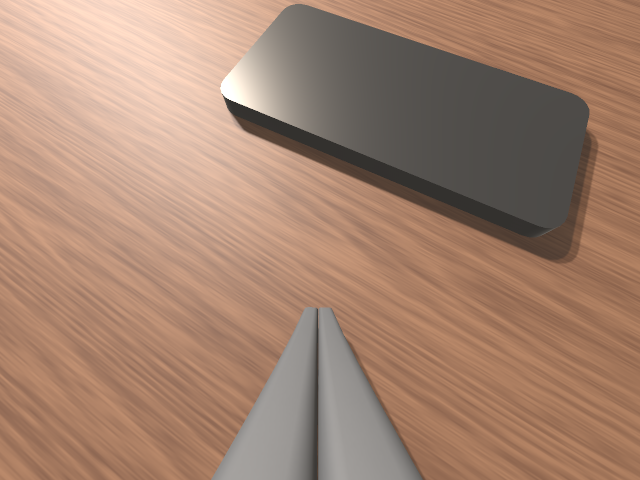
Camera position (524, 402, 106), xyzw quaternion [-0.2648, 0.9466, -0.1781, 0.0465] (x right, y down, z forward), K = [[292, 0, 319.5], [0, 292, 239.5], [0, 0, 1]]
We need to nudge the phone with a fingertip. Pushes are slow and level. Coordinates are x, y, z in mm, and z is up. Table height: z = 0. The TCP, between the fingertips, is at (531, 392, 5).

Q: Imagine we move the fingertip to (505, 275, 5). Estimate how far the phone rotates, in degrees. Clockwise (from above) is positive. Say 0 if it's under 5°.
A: -33
